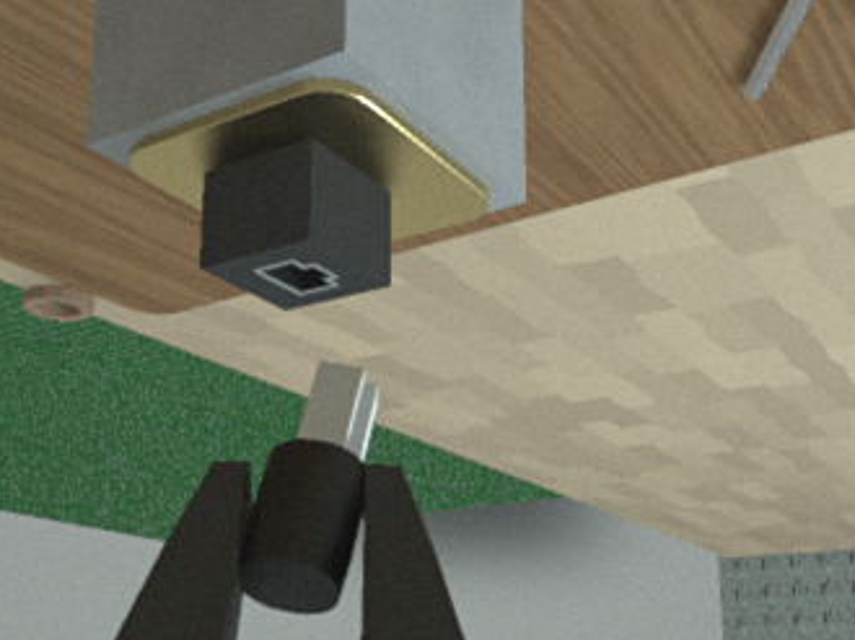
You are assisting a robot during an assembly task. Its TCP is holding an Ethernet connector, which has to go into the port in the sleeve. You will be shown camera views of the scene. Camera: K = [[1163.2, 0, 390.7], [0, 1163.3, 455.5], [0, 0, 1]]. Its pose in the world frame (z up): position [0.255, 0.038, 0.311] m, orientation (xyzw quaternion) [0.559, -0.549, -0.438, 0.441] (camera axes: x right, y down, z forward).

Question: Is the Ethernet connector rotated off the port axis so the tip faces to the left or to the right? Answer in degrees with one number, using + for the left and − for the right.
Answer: -11
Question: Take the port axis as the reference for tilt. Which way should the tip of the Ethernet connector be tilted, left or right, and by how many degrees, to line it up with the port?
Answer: Left, 11 degrees
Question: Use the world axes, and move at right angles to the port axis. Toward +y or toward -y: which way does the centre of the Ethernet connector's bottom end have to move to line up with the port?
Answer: +y
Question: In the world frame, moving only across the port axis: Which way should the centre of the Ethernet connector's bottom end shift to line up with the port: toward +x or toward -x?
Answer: -x
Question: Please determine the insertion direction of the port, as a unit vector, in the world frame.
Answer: [0.00, 0.00, -1.00]
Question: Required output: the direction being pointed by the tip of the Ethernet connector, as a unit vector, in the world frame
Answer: [-0.40, -0.18, -0.90]
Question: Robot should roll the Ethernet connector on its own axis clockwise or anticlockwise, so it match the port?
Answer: anticlockwise
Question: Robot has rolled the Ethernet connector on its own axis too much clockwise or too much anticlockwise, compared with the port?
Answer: clockwise
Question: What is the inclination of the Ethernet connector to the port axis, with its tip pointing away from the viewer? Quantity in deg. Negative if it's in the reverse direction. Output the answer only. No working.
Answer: 23
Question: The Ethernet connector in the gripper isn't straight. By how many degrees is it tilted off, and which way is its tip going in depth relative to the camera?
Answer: 23°, tip away from the camera
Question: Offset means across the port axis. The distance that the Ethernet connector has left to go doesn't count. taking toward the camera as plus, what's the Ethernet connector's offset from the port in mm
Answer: +35 mm
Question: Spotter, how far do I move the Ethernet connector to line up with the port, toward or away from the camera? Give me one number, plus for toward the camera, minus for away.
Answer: -35 mm
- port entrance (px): (296, 277)
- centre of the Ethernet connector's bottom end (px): (341, 388)
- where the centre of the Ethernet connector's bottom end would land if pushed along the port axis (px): (344, 193)
